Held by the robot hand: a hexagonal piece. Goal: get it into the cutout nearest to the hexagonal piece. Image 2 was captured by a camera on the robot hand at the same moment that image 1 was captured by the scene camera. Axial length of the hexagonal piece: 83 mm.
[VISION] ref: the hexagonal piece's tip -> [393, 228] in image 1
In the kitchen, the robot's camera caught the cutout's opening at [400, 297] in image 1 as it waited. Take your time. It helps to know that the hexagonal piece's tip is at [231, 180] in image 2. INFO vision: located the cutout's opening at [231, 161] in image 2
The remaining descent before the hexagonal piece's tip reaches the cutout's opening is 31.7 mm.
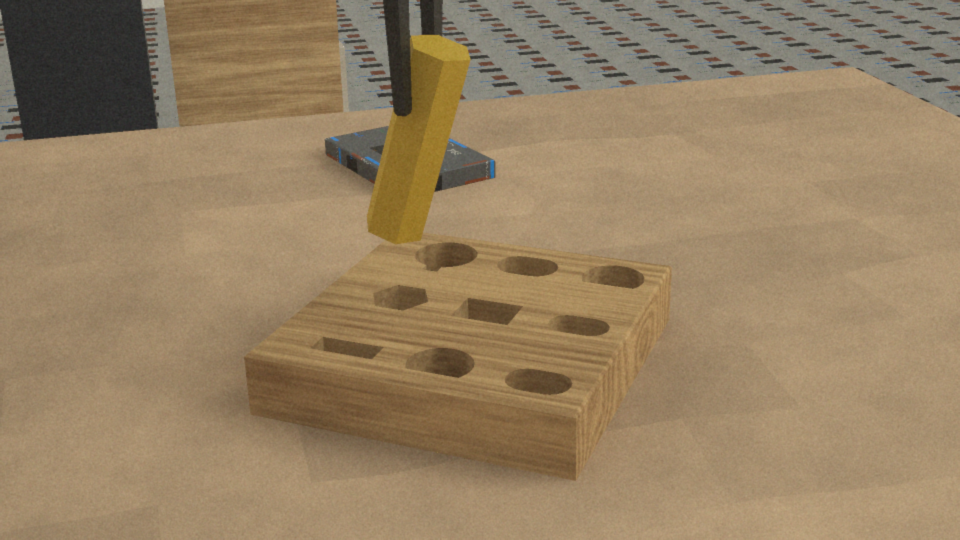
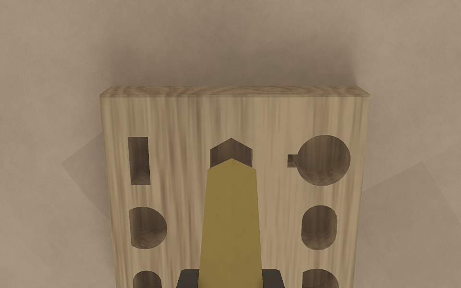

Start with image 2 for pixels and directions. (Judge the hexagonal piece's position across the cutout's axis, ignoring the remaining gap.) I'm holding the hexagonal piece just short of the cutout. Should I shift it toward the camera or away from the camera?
I should shift it away from the camera.

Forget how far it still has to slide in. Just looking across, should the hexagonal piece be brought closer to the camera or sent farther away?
farther away

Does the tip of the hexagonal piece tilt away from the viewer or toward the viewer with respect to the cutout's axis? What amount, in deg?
18° toward

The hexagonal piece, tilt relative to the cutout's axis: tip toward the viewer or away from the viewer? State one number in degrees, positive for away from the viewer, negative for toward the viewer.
-18
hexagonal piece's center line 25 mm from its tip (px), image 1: [407, 176]
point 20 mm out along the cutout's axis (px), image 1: [398, 254]
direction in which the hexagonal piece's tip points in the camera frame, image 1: [-0.26, 0.83, 0.50]
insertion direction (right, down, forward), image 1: [0.02, 0.91, 0.41]
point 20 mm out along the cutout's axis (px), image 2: [231, 174]
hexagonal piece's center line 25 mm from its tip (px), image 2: [231, 217]
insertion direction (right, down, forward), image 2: [0.00, -0.30, 0.95]
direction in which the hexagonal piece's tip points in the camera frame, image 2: [0.01, -0.57, 0.82]
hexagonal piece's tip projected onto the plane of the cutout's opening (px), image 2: [231, 158]
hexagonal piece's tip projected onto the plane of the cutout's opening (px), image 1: [397, 296]
